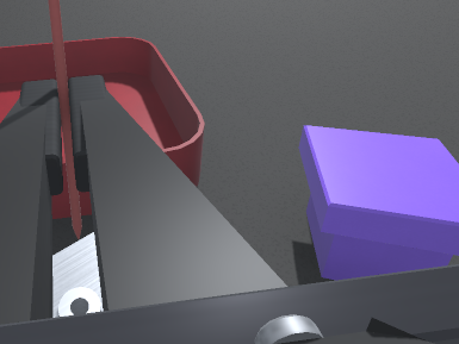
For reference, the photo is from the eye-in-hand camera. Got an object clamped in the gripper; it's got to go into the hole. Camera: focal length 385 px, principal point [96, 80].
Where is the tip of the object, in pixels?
[78, 239]
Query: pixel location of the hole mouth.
[79, 306]
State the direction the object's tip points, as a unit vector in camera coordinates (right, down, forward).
[0.08, 0.96, 0.26]
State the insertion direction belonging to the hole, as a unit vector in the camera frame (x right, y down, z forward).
[0.06, 0.89, 0.45]
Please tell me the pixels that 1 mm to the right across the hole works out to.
3.5
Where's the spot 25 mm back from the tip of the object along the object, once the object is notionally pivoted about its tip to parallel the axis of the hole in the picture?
[70, 161]
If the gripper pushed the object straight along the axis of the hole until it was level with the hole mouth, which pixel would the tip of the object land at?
[85, 304]
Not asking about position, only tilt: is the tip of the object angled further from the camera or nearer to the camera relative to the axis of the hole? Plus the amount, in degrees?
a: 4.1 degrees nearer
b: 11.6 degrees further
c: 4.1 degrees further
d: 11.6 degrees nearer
d
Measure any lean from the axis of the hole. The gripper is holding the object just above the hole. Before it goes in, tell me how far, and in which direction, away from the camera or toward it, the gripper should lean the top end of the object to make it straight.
11.6 degrees, toward the camera
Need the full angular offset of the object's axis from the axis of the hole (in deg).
11.6 degrees
